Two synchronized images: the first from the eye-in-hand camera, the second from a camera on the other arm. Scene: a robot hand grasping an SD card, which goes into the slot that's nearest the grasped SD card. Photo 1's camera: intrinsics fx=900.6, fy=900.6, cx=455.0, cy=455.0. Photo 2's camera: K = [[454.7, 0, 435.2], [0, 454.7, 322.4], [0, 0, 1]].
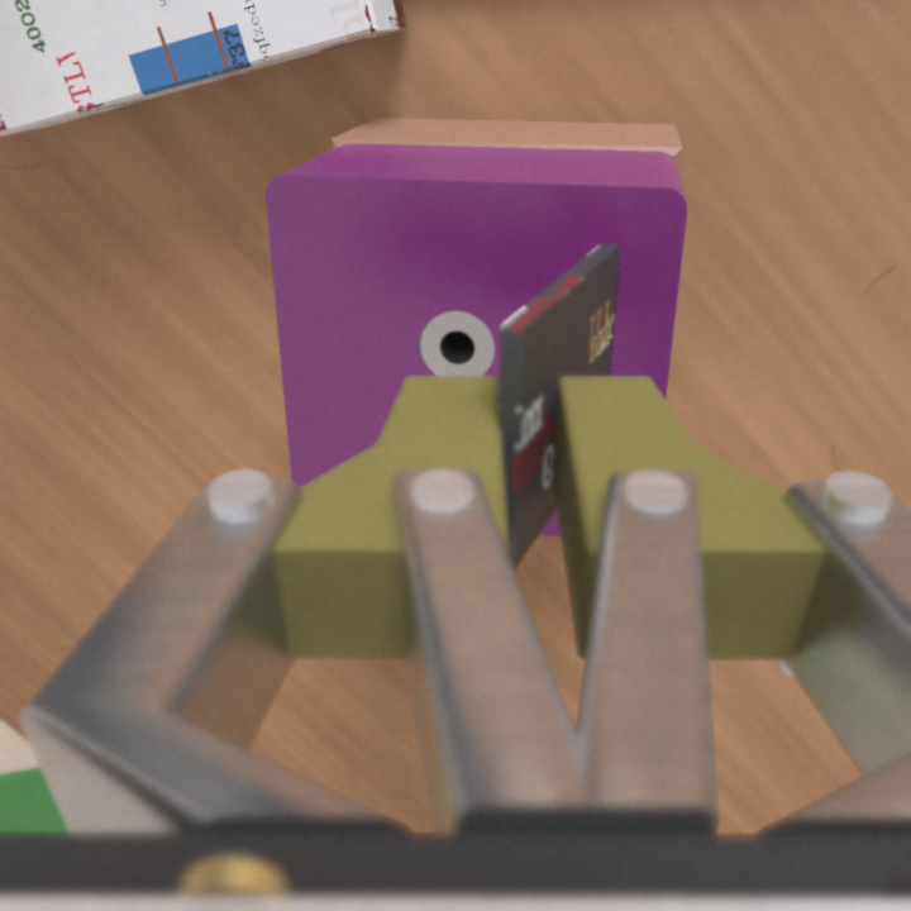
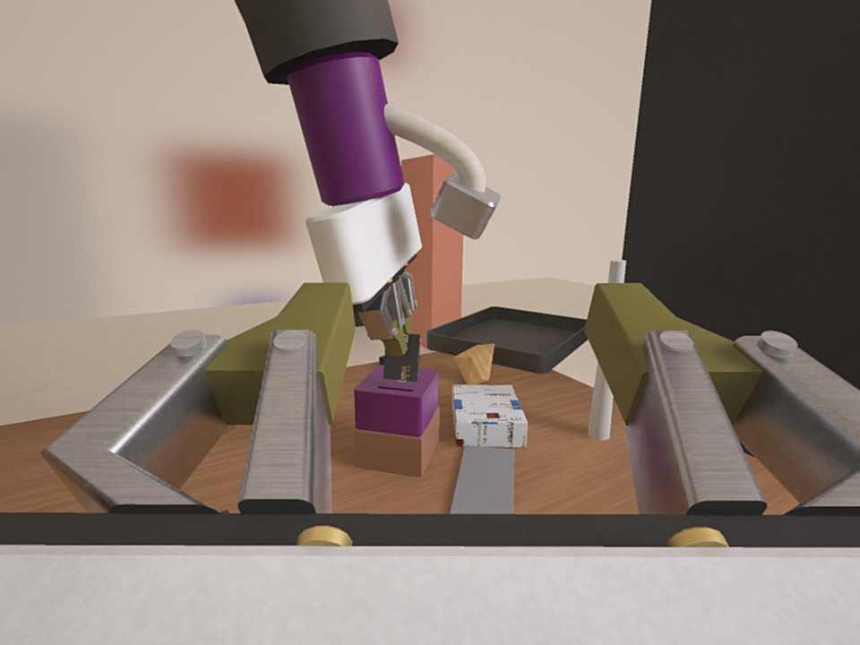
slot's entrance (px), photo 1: [597, 356]
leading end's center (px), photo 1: [603, 345]
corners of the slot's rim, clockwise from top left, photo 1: [589, 256], [619, 257], [603, 447], [576, 444]
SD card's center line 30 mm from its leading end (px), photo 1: [515, 447]
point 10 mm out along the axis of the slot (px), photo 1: [594, 385]
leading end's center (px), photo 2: [400, 380]
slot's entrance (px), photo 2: [395, 388]
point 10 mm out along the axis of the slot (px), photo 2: [394, 375]
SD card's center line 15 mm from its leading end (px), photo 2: [401, 358]
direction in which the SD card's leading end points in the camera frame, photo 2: [-0.07, 1.00, 0.02]
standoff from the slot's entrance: 7.2 mm
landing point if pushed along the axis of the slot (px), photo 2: [400, 389]
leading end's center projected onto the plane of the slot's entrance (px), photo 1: [604, 326]
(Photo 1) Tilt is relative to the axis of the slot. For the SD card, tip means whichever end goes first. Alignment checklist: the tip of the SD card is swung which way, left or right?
right
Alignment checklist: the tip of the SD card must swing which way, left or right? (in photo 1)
left
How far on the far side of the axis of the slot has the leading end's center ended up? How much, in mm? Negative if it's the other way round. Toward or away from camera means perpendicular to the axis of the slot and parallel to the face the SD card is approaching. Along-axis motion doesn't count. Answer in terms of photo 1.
-4.0
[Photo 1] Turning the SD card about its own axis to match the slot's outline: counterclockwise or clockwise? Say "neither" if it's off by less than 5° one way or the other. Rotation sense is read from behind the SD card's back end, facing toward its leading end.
neither
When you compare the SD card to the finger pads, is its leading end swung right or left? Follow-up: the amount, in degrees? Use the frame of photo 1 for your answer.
right, 24°
